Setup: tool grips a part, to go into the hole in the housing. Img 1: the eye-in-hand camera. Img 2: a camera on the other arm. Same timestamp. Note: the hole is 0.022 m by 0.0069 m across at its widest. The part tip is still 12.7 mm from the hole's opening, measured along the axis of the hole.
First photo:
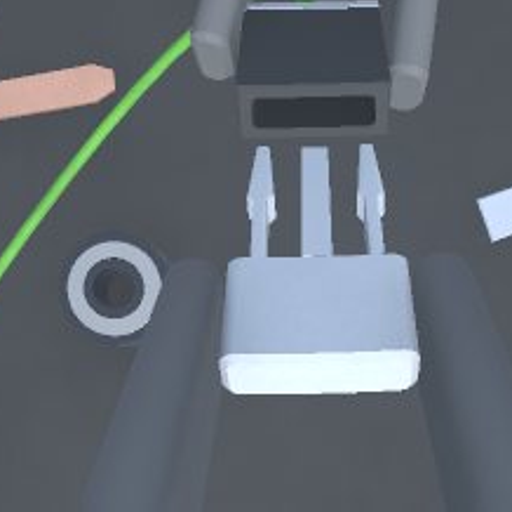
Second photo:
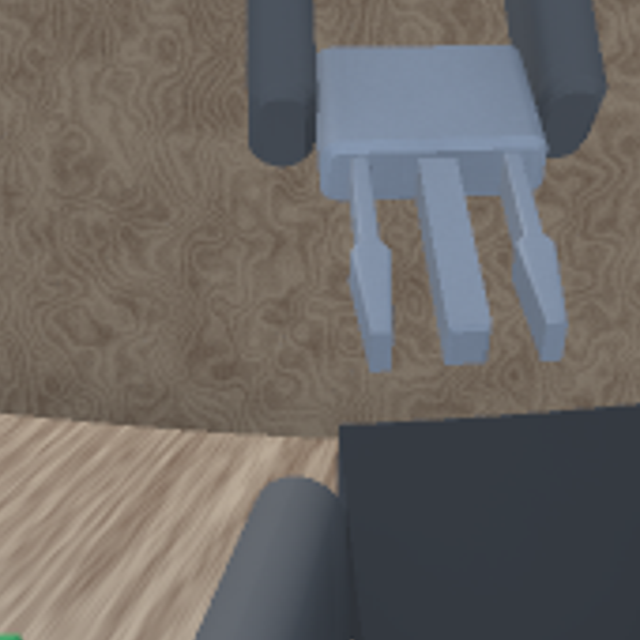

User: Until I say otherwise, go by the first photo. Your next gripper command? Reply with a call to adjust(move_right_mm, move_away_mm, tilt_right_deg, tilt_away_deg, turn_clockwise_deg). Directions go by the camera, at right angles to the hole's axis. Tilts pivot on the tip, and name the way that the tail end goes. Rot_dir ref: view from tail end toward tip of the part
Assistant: adjust(0.0, 0.0, 0, 0, 0)
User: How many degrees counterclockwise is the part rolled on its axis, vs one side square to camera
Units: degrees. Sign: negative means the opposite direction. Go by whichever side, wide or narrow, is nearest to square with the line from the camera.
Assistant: 0.0
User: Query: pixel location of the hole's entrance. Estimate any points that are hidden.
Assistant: [313, 112]
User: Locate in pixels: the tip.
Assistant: [314, 159]
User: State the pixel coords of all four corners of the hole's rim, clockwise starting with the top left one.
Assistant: [250, 98], [376, 94], [375, 125], [252, 128]
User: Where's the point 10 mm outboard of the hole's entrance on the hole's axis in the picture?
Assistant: [314, 148]
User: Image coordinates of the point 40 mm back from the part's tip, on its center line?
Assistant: [319, 354]
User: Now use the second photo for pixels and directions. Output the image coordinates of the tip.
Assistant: [468, 348]
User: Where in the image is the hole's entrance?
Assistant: [489, 453]
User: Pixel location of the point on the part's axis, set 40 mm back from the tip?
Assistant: [419, 91]
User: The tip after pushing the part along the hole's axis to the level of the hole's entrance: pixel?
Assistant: [489, 453]
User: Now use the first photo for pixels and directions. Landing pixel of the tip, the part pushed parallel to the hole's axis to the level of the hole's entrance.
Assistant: [313, 112]
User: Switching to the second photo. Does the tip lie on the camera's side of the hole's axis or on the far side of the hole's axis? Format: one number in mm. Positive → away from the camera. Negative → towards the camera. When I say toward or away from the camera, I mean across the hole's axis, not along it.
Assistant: 0
